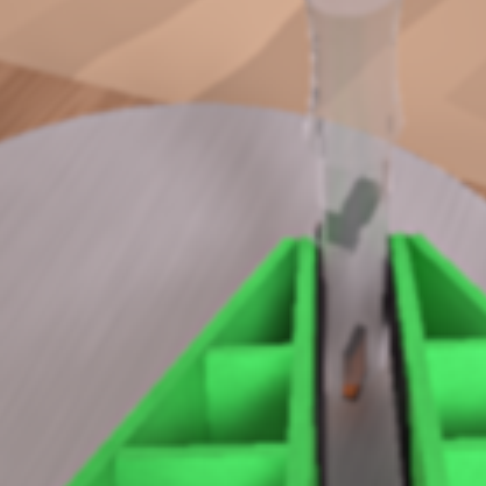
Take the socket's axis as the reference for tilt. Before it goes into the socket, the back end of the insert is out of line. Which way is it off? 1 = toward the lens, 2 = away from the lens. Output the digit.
1

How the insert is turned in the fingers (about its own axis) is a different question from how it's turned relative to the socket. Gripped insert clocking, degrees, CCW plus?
-24°

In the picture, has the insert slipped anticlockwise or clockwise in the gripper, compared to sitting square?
clockwise

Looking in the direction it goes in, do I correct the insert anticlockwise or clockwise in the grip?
anticlockwise
